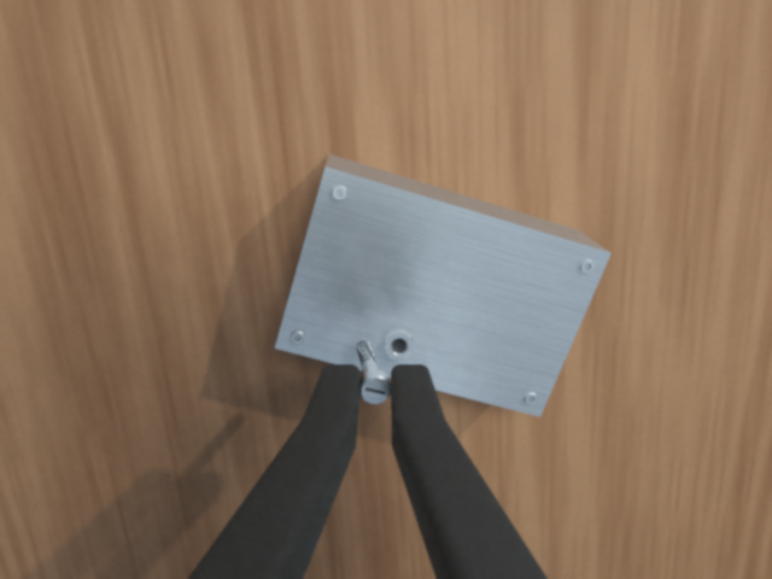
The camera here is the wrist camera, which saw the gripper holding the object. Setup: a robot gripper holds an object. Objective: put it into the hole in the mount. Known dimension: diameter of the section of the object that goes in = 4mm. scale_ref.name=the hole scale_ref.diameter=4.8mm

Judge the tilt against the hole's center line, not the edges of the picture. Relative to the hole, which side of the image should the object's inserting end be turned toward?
Right
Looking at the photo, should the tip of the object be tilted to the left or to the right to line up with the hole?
To the right.
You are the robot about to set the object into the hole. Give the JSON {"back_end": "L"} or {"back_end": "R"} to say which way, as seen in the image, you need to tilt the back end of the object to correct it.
{"back_end": "L"}
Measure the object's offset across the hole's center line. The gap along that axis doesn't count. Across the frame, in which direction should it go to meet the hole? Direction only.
right
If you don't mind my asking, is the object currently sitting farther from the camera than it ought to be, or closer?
closer
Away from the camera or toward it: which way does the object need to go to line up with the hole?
away
